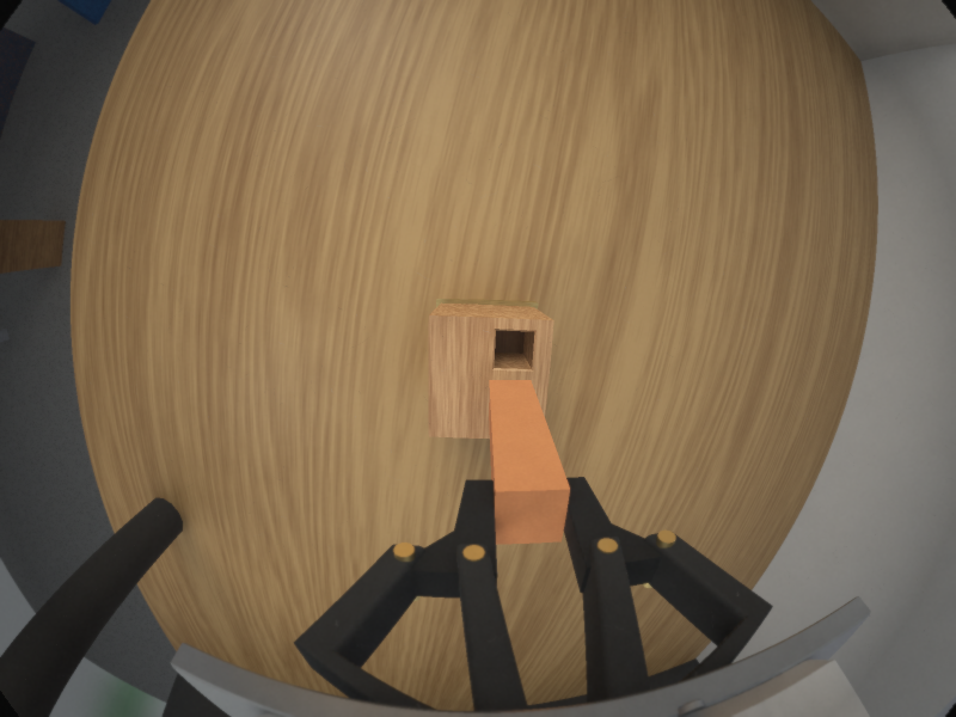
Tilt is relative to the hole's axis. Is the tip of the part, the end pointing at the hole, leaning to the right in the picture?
Yes
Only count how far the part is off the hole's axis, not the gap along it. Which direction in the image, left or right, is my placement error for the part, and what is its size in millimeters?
Left, 10 mm
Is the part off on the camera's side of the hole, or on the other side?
the other side
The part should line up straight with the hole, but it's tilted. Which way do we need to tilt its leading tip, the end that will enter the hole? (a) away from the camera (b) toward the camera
a
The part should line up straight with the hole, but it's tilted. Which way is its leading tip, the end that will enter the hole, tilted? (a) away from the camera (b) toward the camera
b
